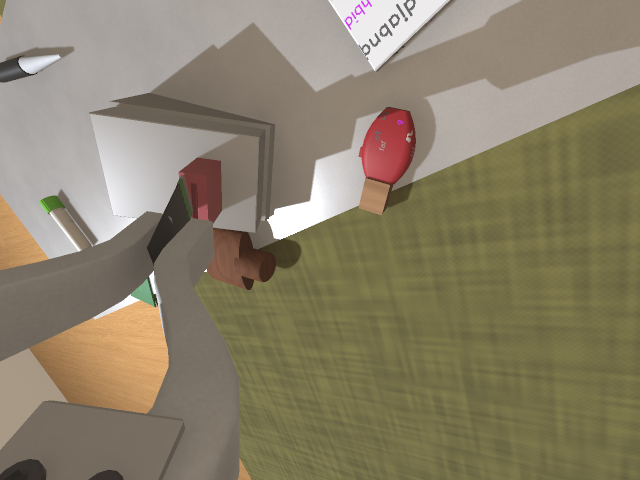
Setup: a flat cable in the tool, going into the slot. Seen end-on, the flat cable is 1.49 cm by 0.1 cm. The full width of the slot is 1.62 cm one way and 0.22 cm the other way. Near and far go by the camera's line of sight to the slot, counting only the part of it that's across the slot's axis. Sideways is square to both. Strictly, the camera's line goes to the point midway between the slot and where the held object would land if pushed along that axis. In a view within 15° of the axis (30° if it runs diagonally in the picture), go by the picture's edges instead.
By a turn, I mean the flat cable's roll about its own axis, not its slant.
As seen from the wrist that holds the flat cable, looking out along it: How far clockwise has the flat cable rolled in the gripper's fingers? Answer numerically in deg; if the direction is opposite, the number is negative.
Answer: -11
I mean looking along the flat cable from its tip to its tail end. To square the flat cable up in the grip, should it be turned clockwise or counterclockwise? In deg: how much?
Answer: 11° counterclockwise
